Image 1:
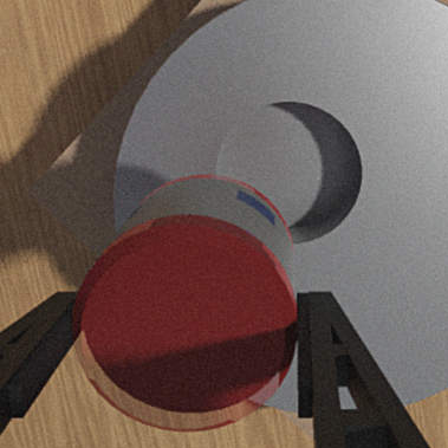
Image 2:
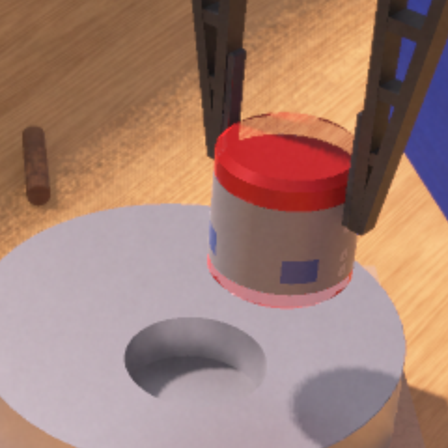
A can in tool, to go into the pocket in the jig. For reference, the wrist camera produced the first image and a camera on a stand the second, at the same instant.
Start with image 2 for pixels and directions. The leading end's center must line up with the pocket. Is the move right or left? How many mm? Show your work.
Leading end at [278, 271], pocket at [195, 360]
Gap along the axis ≈ 33.5 mm
Pushed straight in, it lands at [267, 374]
Its miss has a component of 72.7 px right
Scale that way ≈ 3.84 px/mm
Offset = 72.7 / 3.84 = 18.9 mm
Final answer: 18.9 mm left
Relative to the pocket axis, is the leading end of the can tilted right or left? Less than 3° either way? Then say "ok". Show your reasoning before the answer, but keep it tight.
Leading end at [278, 271]
30 mm back along its center line: [289, 167]
If it were straight, that would be at [290, 168]
The difference has a component of 1.0 px left
At about 4.26 px/mm, that's 1.0 / 4.26 = 0.2 mm
Its rear end leans asin(0.2 / 30) = 0° that way
Final answer: ok
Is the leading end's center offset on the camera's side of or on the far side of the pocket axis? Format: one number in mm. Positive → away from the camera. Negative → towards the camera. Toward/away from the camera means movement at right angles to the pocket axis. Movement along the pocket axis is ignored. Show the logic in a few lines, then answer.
Image 2: leading end at [278, 271], pocket at [195, 360]
Image 1: leading end at [208, 254], pocket at [289, 174]
Let g be the gap along the axis, d the offset away from image 2's camera, and s the offset to the right in image 2
s ≈ 18.9 mm
In image 2 it looks 23.9 mm out along the axis: 0.78 g + 0.63 d - 0.02 s = 23.9
In image 1 it looks -16.5 mm across the axis (right is positive): 0.63 d - 0.77 s = -16.5
Solving: g = 33.6 mm, d = -3.1 mm
Final answer: -3.1
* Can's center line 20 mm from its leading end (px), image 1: [196, 294]
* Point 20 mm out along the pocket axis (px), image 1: [288, 194]
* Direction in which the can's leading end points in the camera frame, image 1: [-0.02, -0.20, 0.98]
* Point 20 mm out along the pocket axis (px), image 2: [200, 300]
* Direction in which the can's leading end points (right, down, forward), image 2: [0.01, 0.82, 0.57]
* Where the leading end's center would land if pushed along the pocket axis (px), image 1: [225, 209]
